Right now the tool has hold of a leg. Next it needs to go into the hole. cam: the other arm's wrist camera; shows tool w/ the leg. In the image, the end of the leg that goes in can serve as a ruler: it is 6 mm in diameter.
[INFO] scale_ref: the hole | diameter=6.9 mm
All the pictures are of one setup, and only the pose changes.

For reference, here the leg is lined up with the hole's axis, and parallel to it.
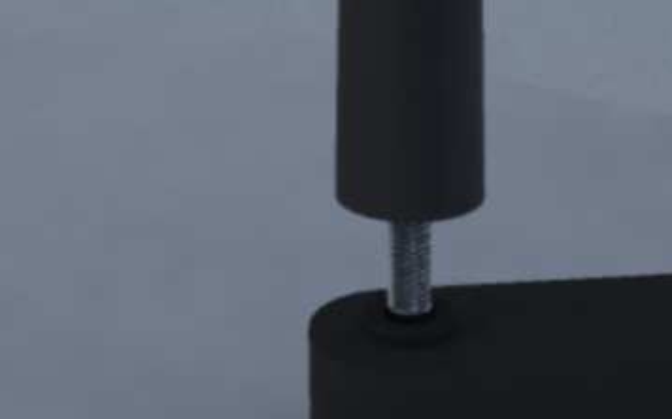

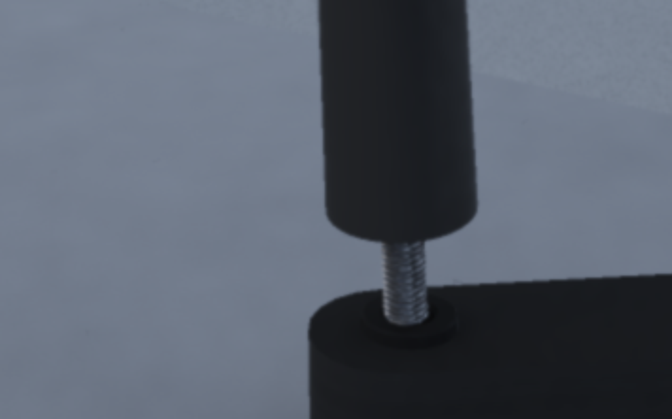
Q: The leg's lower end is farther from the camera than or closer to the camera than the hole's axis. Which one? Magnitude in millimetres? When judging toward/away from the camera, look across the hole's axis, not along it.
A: closer, 1.6 mm

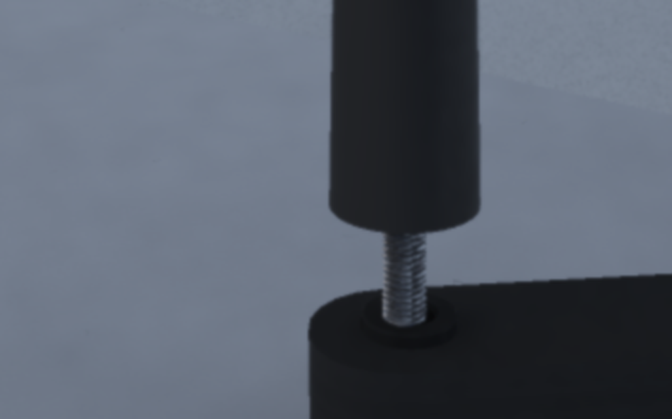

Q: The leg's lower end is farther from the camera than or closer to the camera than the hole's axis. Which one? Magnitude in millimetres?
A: closer, 1.8 mm

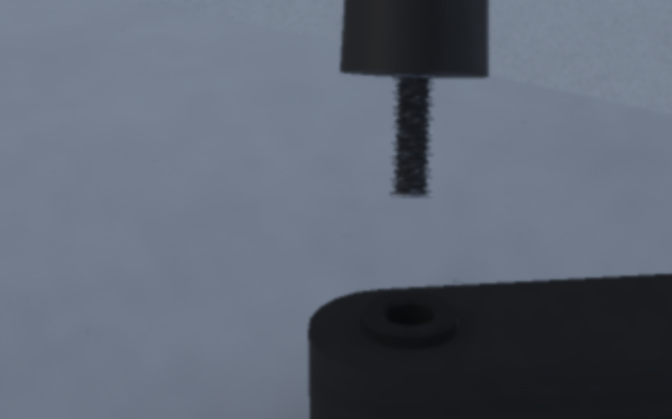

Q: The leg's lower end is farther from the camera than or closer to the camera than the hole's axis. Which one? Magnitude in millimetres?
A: 0.0 mm

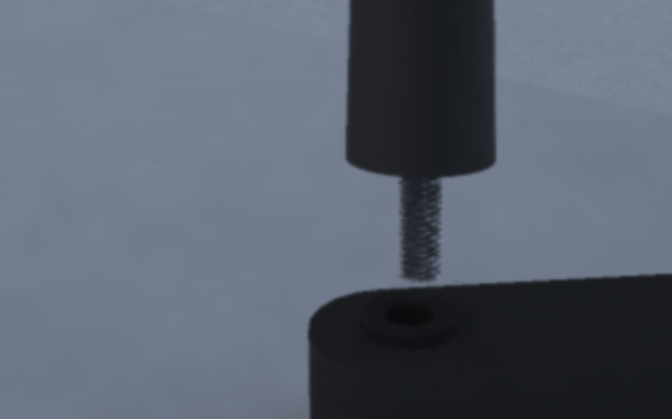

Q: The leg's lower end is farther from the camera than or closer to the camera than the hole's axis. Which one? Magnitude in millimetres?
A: closer, 0.6 mm

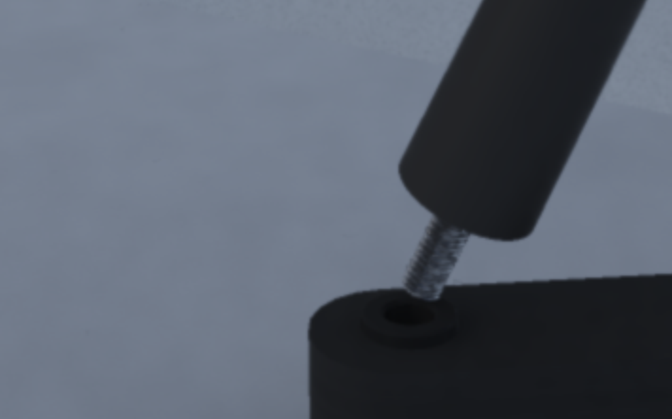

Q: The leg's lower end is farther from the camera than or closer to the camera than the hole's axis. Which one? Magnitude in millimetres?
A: farther, 4.9 mm
